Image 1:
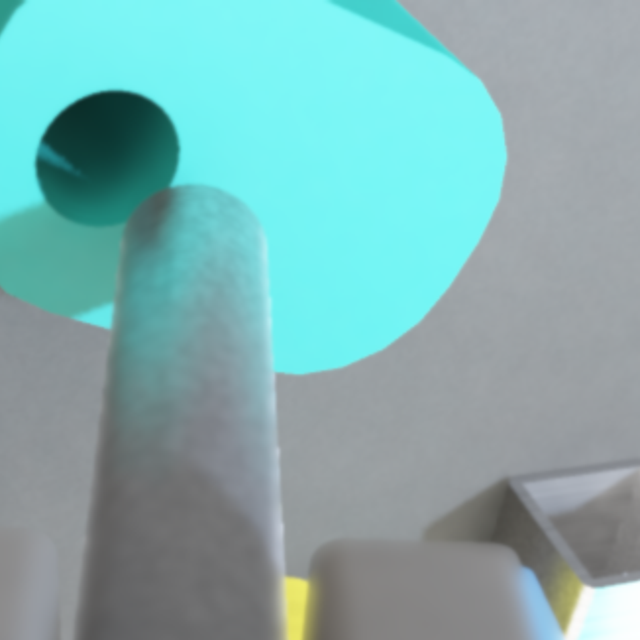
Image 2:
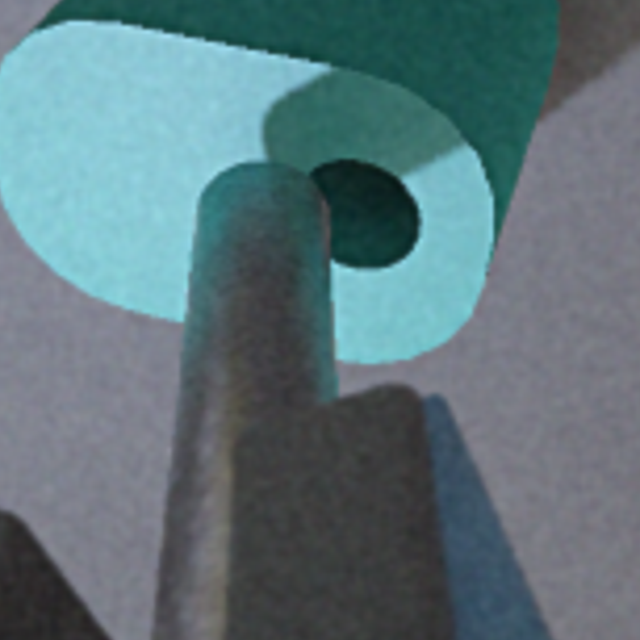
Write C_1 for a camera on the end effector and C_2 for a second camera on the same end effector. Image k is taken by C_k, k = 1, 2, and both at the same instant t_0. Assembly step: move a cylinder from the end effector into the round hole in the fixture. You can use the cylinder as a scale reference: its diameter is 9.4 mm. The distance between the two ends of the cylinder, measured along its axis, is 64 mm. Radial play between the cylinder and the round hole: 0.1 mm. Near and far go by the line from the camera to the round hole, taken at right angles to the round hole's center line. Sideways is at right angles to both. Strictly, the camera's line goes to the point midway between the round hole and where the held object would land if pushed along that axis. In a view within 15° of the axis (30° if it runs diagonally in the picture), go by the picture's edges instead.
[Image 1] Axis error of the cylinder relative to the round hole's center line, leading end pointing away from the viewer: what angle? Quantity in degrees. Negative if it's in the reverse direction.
10
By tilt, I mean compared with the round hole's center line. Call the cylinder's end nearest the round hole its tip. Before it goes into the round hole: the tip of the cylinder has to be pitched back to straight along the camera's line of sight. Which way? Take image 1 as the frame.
Toward the lens
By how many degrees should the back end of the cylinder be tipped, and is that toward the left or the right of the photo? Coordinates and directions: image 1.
15°, toward the right.
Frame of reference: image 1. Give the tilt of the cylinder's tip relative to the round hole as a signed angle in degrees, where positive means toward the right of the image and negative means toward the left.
+15°
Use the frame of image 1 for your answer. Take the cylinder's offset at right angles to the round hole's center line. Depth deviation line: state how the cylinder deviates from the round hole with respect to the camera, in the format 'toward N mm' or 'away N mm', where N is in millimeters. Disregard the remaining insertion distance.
away 5.6 mm
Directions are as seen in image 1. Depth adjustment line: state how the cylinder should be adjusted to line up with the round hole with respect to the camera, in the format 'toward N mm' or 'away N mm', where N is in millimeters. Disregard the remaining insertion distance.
toward 5.6 mm
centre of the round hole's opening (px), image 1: (108, 160)
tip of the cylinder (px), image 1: (193, 251)
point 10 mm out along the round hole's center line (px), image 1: (150, 238)
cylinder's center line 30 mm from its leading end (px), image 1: (183, 562)
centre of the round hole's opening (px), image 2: (356, 216)
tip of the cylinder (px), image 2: (261, 220)
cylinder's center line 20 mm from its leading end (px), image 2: (257, 395)
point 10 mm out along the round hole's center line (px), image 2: (318, 297)
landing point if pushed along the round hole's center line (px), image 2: (284, 179)
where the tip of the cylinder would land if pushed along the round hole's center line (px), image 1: (170, 210)
